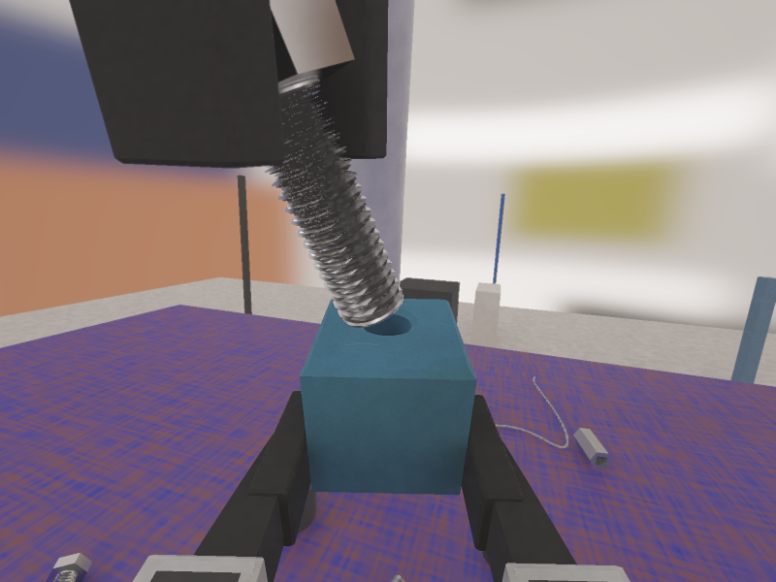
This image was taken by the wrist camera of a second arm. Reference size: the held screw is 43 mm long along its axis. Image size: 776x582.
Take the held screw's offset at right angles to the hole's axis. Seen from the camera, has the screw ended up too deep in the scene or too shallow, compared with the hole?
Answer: Too shallow

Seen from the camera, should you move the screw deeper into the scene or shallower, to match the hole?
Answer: Deeper

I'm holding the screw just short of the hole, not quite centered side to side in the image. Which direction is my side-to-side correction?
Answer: Rightward.

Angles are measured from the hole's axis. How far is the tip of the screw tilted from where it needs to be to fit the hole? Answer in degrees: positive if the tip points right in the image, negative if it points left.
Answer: +20°

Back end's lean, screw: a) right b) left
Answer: b

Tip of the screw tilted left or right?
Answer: Right

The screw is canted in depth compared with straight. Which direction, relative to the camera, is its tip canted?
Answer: Away from the camera

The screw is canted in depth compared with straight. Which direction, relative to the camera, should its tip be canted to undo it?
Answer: Toward the camera

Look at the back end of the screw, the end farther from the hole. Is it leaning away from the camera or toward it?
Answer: Toward it
